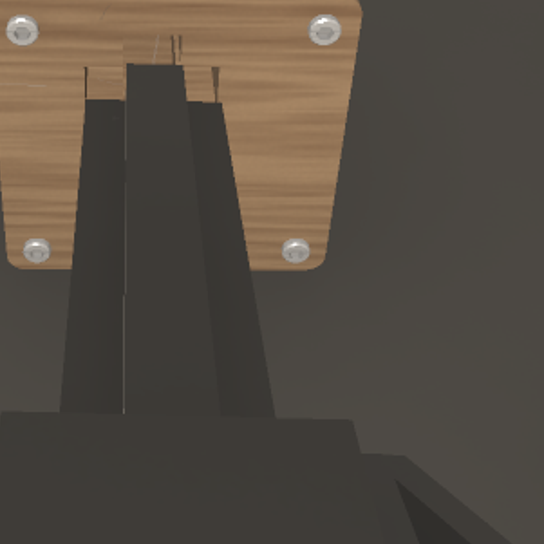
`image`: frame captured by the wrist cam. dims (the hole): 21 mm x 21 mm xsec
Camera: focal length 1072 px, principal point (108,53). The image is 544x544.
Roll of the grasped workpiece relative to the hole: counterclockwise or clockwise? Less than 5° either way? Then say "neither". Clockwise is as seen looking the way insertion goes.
neither

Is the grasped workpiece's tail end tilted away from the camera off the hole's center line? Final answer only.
no

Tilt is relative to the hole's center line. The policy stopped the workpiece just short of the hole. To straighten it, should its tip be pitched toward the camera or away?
Its tip should be pitched toward the camera.

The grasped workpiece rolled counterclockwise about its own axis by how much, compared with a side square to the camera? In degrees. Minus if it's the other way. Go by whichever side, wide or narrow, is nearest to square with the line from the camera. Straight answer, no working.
-4

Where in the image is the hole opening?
(151,89)

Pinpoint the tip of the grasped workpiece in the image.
(152,125)

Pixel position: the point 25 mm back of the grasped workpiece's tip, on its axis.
(156,216)

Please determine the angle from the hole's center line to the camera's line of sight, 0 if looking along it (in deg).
37

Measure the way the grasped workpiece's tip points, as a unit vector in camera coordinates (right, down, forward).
[0.02, -0.41, 0.91]

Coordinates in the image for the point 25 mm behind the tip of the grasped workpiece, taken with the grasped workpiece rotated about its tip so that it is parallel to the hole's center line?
(157,244)

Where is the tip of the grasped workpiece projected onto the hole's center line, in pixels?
(152,124)

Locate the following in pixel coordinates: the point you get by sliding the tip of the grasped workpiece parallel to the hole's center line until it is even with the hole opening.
(151,90)
